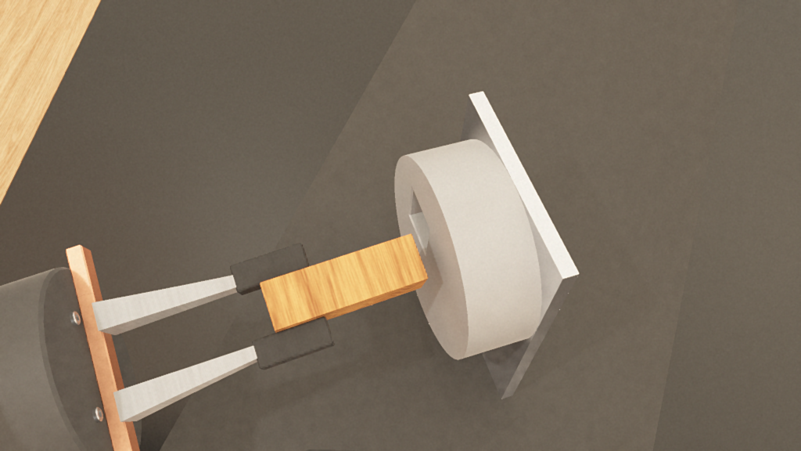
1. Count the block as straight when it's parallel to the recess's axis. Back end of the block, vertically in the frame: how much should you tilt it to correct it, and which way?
3°, up
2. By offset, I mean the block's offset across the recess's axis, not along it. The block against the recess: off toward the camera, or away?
toward the camera
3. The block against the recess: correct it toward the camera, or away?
away
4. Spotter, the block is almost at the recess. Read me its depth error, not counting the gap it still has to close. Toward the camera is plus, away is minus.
+14.9 mm
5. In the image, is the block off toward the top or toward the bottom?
Bottom
